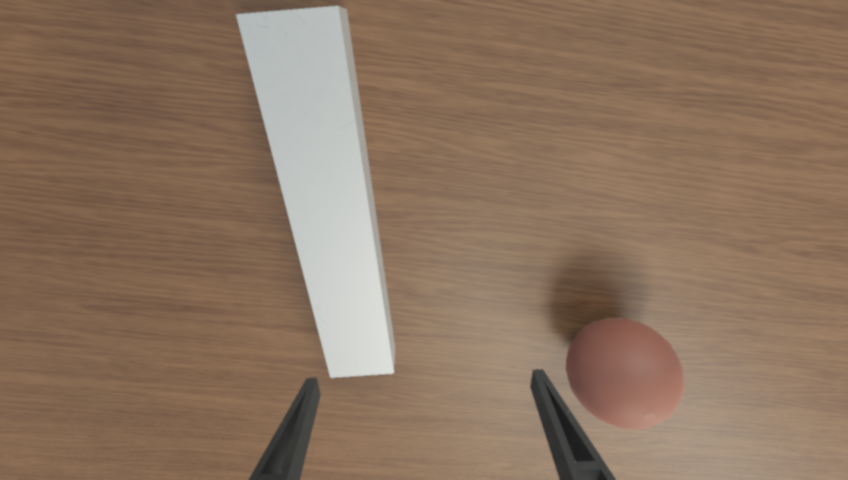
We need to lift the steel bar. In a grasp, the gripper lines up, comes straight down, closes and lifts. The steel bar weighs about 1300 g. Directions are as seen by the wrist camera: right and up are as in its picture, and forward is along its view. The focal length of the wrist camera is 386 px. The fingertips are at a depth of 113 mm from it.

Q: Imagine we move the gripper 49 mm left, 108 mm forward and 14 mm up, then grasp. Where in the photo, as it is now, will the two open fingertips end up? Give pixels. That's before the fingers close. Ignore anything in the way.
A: [285, 290] and [393, 287]

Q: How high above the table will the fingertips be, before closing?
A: 14 mm

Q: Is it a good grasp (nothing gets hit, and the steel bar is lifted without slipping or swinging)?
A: No.
